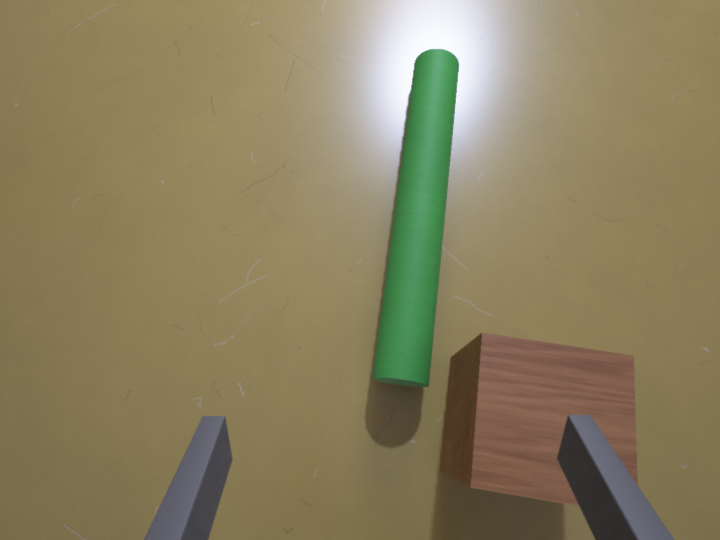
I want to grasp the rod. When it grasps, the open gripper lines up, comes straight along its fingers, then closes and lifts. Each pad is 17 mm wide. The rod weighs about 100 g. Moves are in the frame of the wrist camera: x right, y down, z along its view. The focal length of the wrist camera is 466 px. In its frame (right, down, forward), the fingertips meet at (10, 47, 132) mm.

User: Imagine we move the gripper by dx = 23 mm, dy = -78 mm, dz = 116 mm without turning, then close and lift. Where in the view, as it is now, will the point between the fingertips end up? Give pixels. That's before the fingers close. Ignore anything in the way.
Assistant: (423, 212)

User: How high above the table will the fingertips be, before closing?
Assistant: 20 mm

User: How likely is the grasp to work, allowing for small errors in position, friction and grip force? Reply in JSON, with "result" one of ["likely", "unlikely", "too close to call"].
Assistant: {"result": "likely"}

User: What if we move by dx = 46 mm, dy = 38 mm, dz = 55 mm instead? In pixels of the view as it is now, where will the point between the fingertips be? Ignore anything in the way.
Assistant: (499, 483)

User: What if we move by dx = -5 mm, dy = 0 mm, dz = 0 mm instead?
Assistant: (378, 438)

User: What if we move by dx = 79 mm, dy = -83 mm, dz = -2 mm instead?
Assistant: (679, 142)
